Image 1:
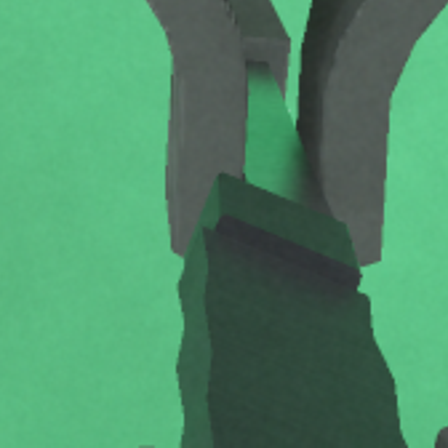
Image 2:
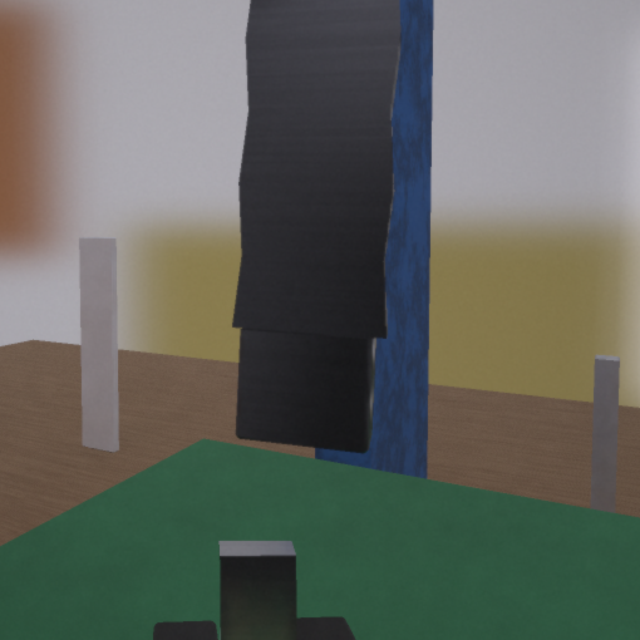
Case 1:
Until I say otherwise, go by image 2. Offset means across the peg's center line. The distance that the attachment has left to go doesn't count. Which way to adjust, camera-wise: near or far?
Far.
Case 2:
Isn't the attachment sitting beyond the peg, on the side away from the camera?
No
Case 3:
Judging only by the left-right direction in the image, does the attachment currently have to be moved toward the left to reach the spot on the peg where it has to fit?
Yes
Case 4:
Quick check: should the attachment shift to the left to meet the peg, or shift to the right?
It should shift to the left.
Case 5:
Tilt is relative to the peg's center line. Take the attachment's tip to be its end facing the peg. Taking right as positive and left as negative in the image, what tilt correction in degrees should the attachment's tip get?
3°
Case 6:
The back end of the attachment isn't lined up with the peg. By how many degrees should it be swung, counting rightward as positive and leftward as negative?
-3°
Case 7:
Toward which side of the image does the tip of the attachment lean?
Left
